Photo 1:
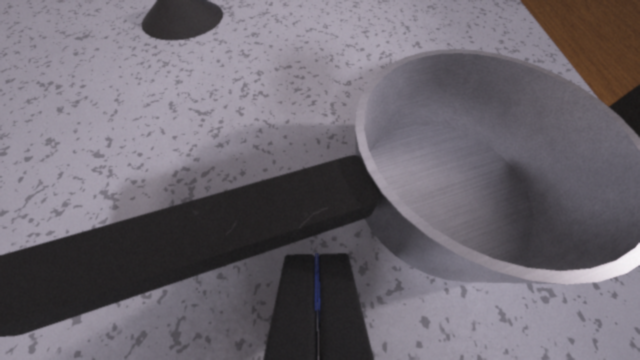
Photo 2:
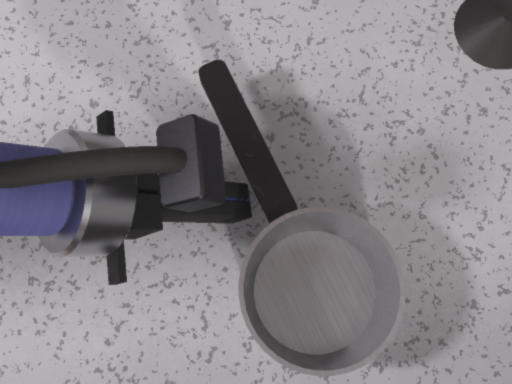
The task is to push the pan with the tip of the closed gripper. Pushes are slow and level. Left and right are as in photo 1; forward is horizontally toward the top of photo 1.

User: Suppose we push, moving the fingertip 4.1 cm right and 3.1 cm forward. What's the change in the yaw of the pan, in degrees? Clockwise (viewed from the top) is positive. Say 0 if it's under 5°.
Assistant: 0

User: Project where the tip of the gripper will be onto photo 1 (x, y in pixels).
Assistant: (399, 210)
